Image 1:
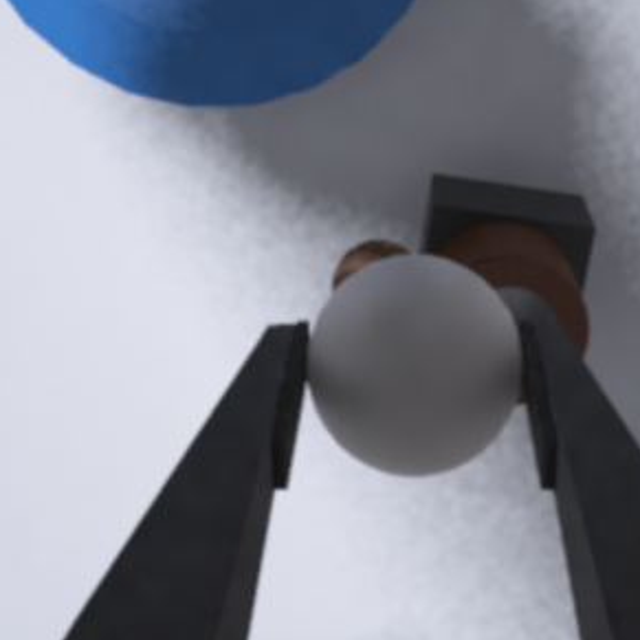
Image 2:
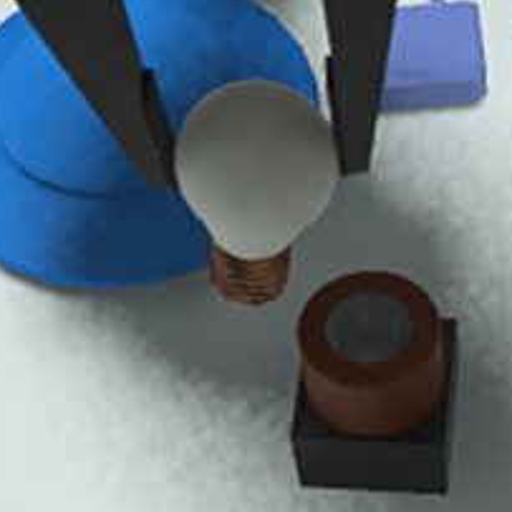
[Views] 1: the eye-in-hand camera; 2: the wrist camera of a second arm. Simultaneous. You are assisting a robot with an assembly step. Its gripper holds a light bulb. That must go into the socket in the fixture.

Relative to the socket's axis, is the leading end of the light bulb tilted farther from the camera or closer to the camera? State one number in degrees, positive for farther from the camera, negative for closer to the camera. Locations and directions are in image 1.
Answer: 1
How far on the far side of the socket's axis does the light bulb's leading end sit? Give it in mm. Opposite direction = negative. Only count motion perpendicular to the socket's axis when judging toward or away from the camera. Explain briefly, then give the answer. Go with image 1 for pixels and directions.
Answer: Image 1: leading end at x=376, y=282, socket at x=509, y=332
Image 2: leading end at x=248, y=277, socket at x=368, y=327
Let g be the gap along the axis, d the offset away from image 1's camera, and s the offset to the right in image 1
s ≈ -23.6 mm
In image 1 it looks -13.5 mm out along the axis: 0.42 g + 0.9 d + 0.13 s = -13.5
In image 2 it looks 13.8 mm out along the axis: 0.57 g - 0.82 d + 0.01 s = 13.8
Solving: g = 4.8 mm, d = -13.8 mm
Answer: -13.8
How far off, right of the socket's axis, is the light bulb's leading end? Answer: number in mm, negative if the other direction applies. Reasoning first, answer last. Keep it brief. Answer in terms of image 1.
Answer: Leading end at x=376, y=282, socket at x=509, y=332
Gap along the axis ≈ 4.7 mm
Pushed straight in, it lands at x=377, y=272
Its miss has a component of 126.7 px left
Scale that way ≈ 5.36 px/mm
Offset = 126.7 / 5.36 = 23.6 mm
Answer: -23.6
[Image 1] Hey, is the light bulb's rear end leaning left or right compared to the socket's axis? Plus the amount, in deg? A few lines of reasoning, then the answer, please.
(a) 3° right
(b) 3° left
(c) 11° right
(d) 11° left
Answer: Leading end at x=376, y=282
50 mm back along its center line: x=433, y=404
If it were straight, that would be at x=363, y=421
The difference has a component of 71.2 px right
At about 7.54 px/mm, that's 71.2 / 7.54 = 9.4 mm
Its rear end leans asin(9.4 / 50) = 11° that way, so its leading end points left
Answer: c
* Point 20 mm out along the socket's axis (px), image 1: x=520, y=382
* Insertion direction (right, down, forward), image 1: [0.00, -0.21, 0.98]
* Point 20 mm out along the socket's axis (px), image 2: x=360, y=271
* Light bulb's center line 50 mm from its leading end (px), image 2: x=261, y=111
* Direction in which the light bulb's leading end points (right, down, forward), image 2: [-0.17, 0.57, 0.80]
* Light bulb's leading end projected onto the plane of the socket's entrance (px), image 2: x=251, y=290
